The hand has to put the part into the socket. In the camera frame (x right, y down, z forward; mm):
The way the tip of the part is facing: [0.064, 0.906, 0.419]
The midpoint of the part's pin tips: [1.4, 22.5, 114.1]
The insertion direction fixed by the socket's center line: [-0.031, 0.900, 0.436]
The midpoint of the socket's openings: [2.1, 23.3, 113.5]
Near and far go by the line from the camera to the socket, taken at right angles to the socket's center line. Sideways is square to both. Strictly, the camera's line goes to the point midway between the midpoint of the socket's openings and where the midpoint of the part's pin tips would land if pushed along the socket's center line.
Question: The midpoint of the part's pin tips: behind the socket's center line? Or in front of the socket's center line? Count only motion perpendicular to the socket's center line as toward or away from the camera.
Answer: behind
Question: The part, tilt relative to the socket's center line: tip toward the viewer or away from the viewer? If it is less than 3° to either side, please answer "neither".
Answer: neither
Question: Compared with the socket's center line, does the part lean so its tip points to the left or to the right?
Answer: right
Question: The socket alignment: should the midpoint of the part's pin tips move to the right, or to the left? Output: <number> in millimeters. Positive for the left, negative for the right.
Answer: -0.7
